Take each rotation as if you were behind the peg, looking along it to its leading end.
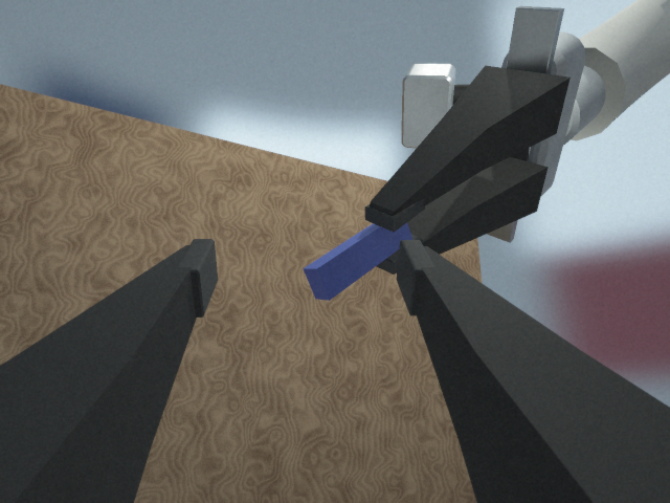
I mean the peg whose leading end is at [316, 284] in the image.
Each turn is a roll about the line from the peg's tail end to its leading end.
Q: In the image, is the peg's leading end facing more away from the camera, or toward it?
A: toward

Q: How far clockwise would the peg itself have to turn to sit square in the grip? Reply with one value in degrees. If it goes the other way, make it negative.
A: -26

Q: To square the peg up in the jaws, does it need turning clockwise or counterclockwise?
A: counterclockwise
